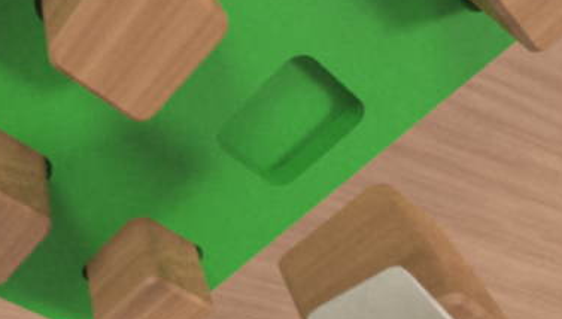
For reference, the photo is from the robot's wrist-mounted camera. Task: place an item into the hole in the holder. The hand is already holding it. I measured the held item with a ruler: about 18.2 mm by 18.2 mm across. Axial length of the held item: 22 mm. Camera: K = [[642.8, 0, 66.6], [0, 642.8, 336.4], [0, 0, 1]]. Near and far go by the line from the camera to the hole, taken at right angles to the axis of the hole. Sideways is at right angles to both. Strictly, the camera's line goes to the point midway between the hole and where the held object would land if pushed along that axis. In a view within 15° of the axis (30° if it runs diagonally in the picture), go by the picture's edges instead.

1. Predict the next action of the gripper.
It's lined up and straight, so push it straight in.
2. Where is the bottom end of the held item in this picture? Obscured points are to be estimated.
[358, 246]
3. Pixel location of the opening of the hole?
[290, 126]
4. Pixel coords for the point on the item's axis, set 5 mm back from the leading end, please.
[371, 270]
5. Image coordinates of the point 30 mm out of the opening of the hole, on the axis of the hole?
[352, 238]
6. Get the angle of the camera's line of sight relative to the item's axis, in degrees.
50°
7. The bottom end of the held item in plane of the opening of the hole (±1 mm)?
No
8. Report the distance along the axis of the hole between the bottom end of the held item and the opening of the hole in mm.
31.6 mm
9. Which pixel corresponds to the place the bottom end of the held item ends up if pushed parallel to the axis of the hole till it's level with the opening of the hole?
[291, 126]
